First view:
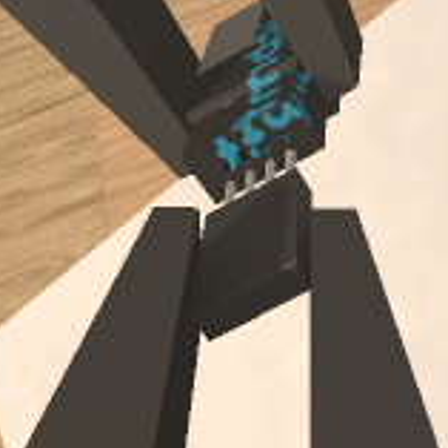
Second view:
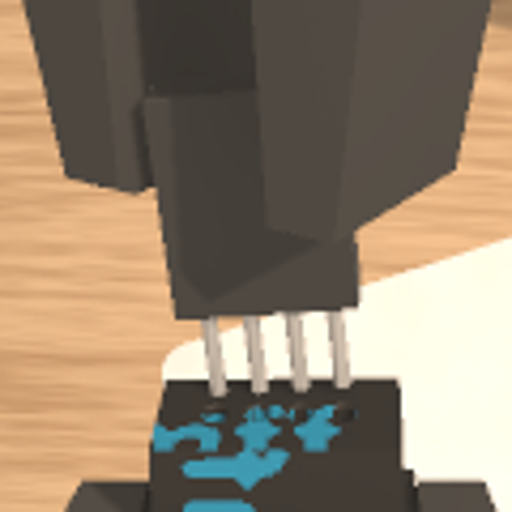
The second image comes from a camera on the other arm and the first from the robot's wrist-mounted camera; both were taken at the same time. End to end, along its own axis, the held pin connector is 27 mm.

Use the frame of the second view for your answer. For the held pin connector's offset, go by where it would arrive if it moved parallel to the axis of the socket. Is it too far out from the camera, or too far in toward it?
Too far out from the camera, 2 mm.
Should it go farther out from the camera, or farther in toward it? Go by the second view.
Farther in toward the camera, 2 mm.
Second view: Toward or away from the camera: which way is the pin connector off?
Away from the camera
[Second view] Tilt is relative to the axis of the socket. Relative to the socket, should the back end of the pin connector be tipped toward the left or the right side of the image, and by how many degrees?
Toward the right side, 5 degrees
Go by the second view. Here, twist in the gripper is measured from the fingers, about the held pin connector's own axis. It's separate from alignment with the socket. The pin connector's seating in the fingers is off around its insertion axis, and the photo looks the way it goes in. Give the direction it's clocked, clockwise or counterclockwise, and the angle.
counterclockwise, 30°
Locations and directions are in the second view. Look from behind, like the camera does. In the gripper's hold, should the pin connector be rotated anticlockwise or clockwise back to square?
It should be rotated clockwise by 30 degrees.
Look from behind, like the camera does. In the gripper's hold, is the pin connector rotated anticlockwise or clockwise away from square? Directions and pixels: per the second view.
It's rotated anticlockwise by 30 degrees.
